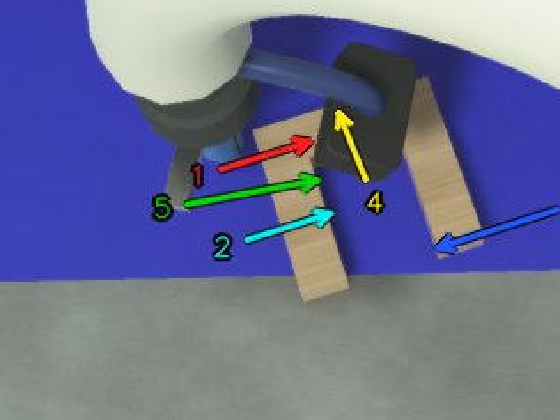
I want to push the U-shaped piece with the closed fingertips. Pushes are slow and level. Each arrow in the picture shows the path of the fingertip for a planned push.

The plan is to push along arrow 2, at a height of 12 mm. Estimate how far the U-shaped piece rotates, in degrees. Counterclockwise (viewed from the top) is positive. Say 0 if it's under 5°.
11
